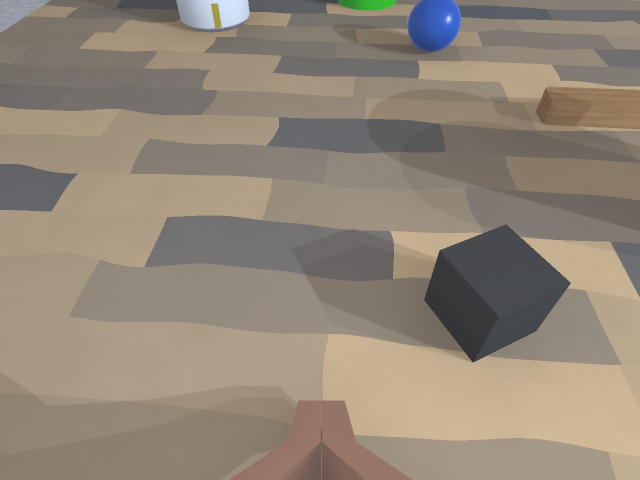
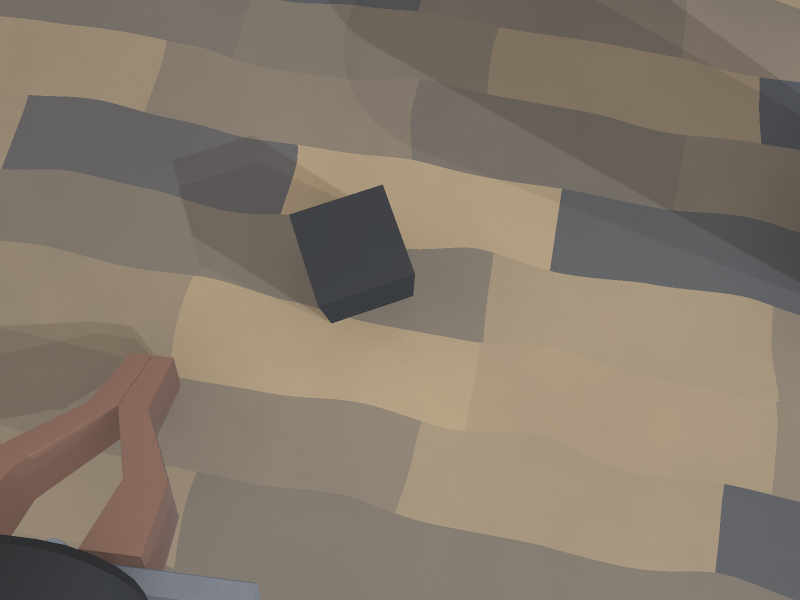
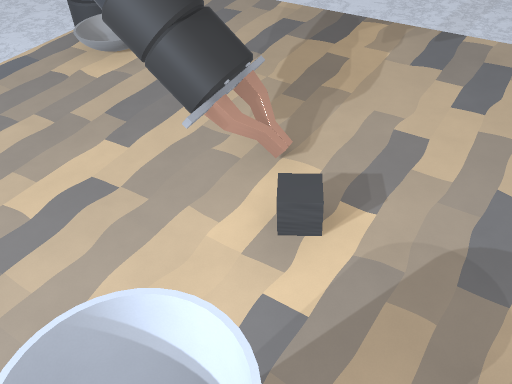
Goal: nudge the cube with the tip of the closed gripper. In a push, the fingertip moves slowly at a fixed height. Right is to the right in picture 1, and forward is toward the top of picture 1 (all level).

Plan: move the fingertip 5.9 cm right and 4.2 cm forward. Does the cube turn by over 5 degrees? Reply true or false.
false

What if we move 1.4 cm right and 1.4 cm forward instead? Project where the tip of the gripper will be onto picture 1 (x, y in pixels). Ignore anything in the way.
(360, 380)

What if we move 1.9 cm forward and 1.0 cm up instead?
(321, 354)
